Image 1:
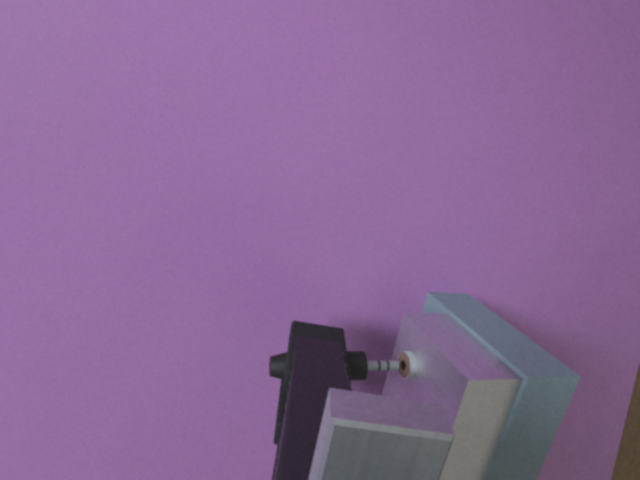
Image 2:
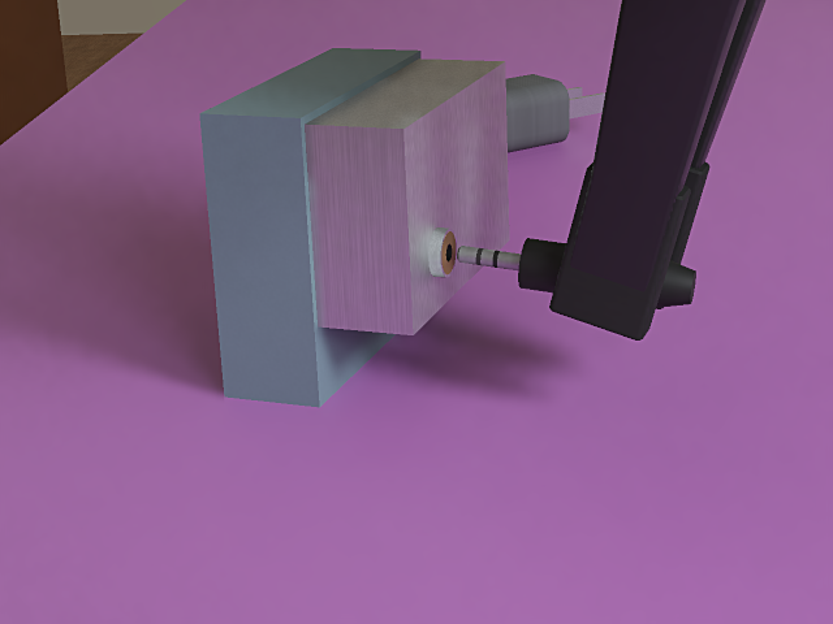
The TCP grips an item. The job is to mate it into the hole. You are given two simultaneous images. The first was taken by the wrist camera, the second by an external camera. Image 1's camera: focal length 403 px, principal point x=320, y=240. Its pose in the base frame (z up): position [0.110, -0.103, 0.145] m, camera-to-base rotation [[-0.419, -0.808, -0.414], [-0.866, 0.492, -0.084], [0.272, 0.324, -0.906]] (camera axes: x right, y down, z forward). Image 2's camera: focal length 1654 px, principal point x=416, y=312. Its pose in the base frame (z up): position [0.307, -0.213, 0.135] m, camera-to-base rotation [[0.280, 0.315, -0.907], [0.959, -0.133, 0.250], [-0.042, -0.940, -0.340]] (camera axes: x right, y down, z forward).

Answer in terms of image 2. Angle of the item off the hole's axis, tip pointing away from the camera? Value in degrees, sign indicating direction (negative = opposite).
-5
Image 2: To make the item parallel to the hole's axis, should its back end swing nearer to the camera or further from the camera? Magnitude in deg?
5° nearer
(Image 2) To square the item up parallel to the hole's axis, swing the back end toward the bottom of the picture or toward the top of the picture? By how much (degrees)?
4° up
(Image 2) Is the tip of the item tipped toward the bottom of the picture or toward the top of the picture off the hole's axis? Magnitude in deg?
4° up
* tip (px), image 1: x=398, y=365
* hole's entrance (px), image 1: x=403, y=365
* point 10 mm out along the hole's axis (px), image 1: x=379, y=365
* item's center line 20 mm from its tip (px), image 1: x=347, y=365
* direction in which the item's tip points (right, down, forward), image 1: [0.98, 0.06, 0.21]
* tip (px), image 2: x=458, y=253
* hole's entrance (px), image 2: x=448, y=252
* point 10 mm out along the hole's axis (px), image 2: x=494, y=256
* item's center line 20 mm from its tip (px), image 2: x=553, y=267
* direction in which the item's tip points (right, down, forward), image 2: [-0.96, -0.15, 0.25]
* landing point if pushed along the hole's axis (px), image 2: x=449, y=252
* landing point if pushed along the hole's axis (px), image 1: x=403, y=365
